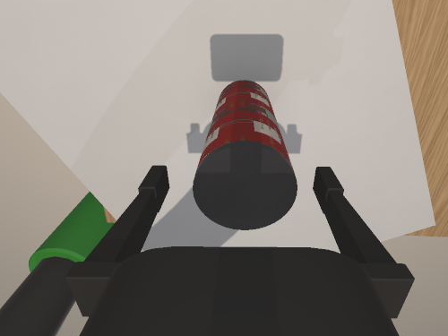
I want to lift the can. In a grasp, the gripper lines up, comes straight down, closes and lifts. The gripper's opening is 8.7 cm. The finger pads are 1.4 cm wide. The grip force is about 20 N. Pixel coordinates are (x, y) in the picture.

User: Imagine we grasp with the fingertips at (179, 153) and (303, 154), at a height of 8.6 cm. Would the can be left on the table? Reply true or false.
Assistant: false
